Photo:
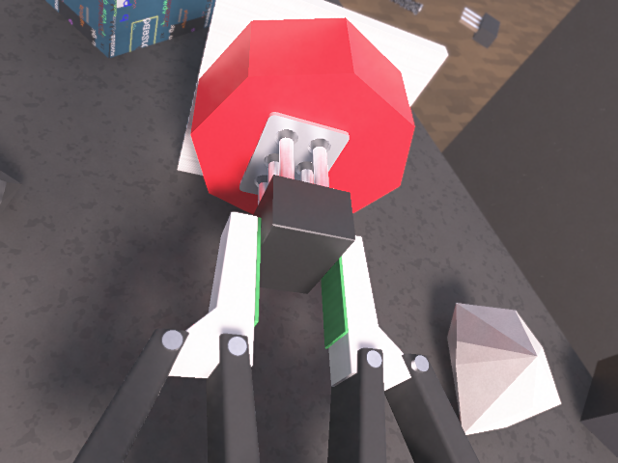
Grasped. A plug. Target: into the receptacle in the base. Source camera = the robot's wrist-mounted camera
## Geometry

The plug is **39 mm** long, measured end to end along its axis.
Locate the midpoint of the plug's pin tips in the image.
(290, 169)

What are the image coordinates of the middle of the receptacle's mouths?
(290, 165)

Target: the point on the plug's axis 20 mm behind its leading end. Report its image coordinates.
(291, 215)

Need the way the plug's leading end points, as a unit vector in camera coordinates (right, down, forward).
[-0.04, -0.83, 0.55]

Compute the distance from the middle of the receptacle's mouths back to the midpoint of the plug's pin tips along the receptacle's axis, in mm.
2

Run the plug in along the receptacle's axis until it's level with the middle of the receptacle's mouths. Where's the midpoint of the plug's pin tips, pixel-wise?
(290, 165)

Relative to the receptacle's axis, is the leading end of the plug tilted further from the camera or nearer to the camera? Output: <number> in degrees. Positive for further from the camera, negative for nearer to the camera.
0

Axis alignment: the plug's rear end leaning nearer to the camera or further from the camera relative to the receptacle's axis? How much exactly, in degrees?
0°

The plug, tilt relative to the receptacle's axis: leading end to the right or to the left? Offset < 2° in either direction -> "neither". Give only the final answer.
neither

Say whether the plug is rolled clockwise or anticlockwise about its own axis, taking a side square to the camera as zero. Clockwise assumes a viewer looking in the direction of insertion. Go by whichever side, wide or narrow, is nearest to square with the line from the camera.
Clockwise

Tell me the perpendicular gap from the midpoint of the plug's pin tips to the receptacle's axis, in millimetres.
0
